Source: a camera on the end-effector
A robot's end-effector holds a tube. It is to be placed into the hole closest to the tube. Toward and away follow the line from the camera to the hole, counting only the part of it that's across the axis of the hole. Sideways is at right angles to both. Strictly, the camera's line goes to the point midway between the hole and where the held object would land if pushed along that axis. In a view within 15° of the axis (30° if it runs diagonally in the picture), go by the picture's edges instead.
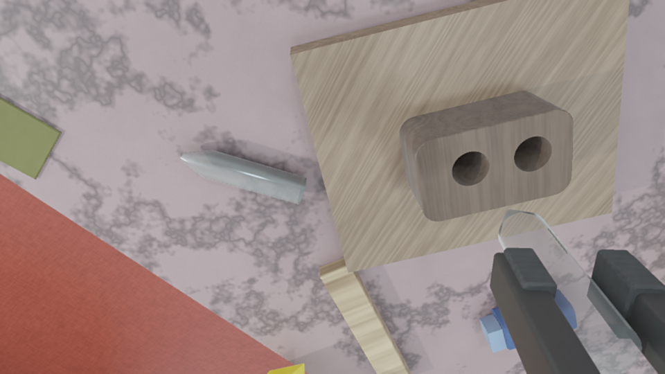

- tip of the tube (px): (510, 214)
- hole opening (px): (470, 168)
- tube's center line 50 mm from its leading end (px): (581, 321)
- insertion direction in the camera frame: [-0.07, -0.45, 0.89]
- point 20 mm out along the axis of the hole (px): (491, 192)
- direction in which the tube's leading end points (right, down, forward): [0.08, -0.39, 0.92]
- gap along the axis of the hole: 35 mm
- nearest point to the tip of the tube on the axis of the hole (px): (510, 214)
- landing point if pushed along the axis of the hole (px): (470, 168)
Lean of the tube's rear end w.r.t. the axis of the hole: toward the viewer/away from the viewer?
toward
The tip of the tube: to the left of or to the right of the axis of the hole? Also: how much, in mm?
0 mm
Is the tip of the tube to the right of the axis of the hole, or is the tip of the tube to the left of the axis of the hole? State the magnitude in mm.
0 mm
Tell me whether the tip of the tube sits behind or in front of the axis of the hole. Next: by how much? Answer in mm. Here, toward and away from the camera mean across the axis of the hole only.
0 mm
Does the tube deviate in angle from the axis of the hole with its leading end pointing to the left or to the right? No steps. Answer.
right
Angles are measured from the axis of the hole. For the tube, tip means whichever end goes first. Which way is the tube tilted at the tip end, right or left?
Right
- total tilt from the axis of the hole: 9°
